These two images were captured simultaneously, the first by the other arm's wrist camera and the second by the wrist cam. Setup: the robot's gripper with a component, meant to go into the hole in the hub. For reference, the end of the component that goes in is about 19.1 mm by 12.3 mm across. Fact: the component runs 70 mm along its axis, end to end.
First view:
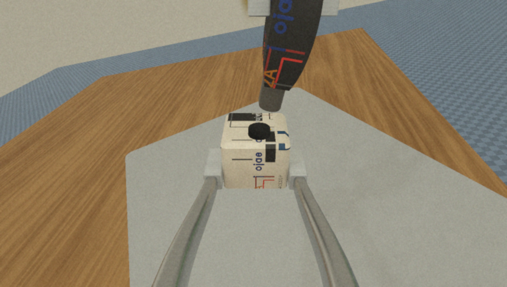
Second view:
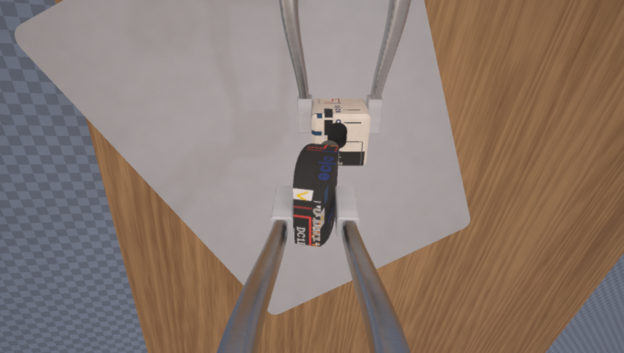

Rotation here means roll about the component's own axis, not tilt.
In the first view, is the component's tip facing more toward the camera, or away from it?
Away
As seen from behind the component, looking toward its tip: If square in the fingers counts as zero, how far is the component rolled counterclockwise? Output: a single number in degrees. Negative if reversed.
0
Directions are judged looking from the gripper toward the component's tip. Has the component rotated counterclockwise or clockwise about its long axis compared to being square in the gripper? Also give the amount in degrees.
0°
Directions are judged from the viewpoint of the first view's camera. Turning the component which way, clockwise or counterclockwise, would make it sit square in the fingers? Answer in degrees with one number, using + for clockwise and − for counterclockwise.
0
